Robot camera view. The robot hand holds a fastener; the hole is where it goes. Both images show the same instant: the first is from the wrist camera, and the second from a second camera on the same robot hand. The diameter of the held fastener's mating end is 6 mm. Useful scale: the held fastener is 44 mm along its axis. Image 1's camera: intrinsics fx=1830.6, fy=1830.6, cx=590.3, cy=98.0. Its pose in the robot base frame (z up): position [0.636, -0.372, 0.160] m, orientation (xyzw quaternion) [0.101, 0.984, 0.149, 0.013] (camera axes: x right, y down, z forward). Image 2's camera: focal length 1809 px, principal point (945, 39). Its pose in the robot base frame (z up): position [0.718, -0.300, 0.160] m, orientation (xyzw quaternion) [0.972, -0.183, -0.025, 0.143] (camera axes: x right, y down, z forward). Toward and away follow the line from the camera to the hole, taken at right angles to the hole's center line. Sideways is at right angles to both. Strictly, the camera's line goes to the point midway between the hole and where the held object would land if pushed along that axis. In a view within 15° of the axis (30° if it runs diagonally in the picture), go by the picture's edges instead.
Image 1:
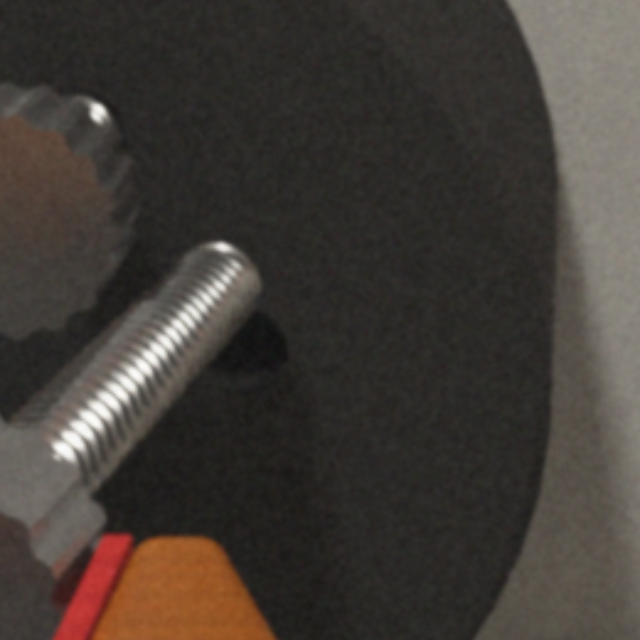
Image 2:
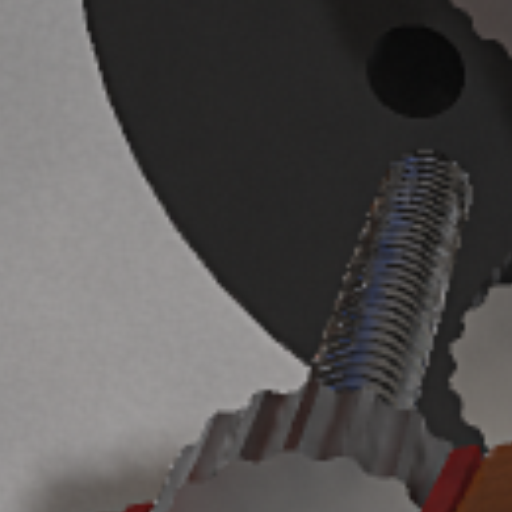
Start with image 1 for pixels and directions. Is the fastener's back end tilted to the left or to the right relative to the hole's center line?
left

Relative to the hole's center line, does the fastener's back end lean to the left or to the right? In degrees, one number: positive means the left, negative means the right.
8

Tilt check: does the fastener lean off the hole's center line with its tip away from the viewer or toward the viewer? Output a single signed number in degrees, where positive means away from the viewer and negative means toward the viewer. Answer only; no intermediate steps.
1

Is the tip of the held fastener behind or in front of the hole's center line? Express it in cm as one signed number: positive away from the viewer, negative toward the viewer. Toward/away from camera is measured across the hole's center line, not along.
-0.63

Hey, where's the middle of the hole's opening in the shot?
(240, 351)

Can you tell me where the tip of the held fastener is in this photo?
(219, 283)

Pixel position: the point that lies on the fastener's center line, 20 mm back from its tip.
(109, 397)

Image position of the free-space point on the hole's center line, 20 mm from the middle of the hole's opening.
(181, 493)

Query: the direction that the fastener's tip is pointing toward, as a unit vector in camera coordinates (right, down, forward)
[0.12, -0.23, 0.97]

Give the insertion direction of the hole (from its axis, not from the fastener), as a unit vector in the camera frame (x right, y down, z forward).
[-0.01, -0.30, 0.96]

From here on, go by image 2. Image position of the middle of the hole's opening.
(415, 72)

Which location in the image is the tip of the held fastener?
(427, 188)

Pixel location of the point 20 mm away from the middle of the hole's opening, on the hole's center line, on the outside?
(321, 176)

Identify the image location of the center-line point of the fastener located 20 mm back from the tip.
(381, 330)

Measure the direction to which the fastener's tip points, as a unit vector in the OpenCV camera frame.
[-0.14, -0.33, 0.93]

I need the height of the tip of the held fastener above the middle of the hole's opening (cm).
0.43

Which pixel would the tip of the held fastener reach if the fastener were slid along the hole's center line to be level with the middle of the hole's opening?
(444, 166)

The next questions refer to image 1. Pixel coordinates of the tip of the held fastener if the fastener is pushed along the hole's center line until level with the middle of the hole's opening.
(231, 258)
